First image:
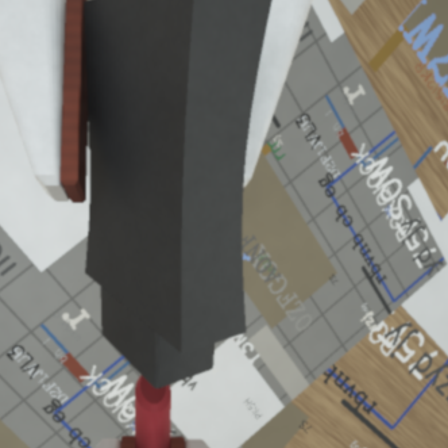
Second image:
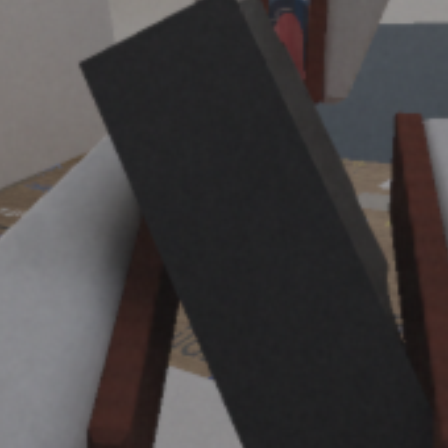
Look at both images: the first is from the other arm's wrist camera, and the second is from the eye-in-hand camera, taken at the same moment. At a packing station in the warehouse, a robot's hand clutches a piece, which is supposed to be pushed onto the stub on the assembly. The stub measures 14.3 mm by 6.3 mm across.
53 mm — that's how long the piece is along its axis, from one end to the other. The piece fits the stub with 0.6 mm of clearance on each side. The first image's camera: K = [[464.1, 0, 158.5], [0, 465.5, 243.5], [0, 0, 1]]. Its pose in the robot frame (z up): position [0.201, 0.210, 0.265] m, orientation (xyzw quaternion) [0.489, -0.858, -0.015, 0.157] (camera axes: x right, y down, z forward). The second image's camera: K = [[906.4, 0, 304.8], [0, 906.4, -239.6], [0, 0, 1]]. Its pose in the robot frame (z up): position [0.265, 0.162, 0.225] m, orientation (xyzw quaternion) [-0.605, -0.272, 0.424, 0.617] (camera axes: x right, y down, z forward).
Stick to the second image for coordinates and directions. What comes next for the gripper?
Tilt the piece's rear end 7° toward the bottom of the picture, pivoting on its leading end. Roll it 29° clockwise, as seen from its rear end. Shift the piece 0.0023 m toward the bottom of the picture. Then slide it straight on.
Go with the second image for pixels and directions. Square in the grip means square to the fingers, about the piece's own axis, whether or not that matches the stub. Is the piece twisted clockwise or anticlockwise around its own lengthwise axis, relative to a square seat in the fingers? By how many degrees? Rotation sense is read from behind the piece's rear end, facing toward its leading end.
29° anticlockwise
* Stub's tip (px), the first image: (153, 385)
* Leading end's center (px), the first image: (154, 350)
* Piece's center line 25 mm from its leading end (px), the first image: (156, 203)
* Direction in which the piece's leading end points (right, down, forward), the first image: [-0.02, 0.95, 0.32]
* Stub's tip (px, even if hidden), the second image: (278, 138)
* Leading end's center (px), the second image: (277, 135)
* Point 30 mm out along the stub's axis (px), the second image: (270, 228)
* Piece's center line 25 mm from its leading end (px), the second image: (272, 174)
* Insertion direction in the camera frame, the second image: [0.00, 0.13, 0.99]
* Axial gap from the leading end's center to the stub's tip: 0.0074 m
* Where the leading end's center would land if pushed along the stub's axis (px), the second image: (279, 119)
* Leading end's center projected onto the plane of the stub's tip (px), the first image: (153, 391)
